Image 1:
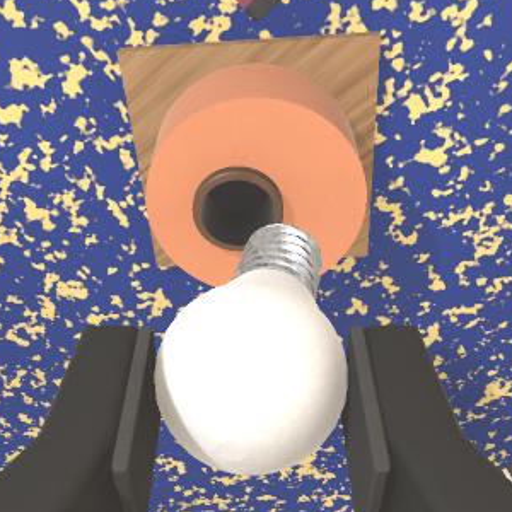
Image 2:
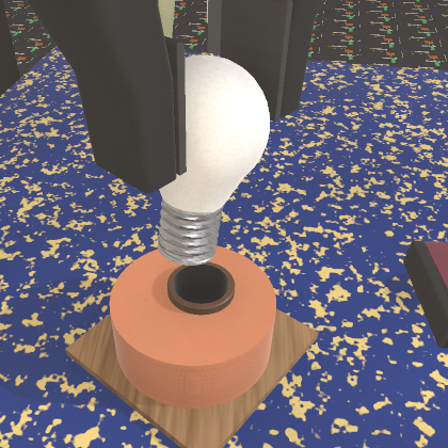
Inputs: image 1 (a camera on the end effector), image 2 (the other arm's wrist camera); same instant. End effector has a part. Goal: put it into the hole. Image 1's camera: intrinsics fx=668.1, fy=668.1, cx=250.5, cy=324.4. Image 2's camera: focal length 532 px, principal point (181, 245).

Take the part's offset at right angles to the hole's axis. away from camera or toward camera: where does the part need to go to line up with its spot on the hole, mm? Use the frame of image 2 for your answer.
away from camera, 9.6 mm

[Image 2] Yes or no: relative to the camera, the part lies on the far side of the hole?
No

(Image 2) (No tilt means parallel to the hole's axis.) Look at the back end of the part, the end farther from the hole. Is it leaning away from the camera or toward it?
Away

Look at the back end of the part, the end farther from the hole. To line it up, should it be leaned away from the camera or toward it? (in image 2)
Toward it

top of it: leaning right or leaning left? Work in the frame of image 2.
right

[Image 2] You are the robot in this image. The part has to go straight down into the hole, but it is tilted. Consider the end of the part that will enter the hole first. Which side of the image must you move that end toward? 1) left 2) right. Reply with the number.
2
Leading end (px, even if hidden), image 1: (283, 255)
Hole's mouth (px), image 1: (238, 214)
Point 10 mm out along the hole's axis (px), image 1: (237, 236)
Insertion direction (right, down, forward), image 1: [0.00, -0.64, 0.77]
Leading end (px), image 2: (186, 249)
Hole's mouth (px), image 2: (201, 283)
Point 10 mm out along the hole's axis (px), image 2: (201, 260)
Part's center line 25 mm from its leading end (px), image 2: (197, 169)
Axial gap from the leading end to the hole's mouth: 23.0 mm
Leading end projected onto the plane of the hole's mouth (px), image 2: (187, 305)
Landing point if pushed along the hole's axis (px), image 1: (279, 201)
